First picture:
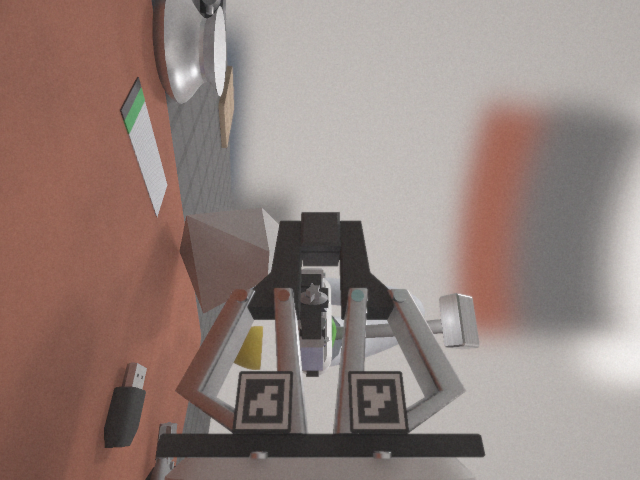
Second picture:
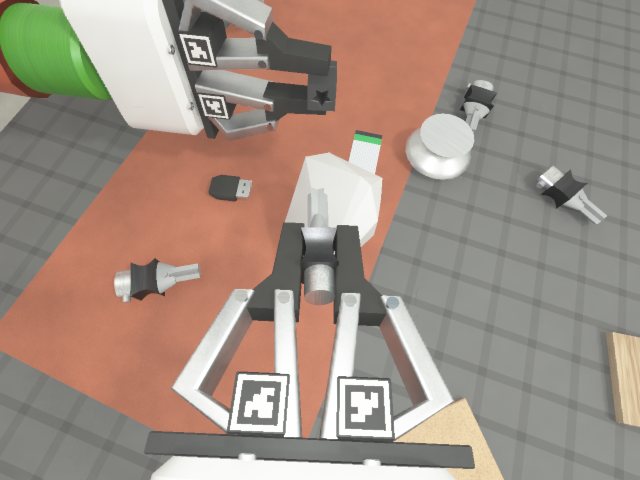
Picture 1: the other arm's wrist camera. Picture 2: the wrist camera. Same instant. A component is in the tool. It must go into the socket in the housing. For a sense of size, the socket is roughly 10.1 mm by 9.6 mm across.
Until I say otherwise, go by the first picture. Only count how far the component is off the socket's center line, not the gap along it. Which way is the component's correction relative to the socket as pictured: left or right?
Right
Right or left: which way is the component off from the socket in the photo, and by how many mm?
Left, 4 mm
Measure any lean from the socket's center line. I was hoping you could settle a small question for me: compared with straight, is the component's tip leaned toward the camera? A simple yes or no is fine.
Yes
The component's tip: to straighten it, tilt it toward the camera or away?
Away, by 4°.
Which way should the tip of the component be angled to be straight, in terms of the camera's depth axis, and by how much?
Away from the camera, 4°
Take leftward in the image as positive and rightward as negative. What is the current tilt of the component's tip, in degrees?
-3°
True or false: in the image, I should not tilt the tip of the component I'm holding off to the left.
False
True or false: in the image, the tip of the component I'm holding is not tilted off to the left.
True
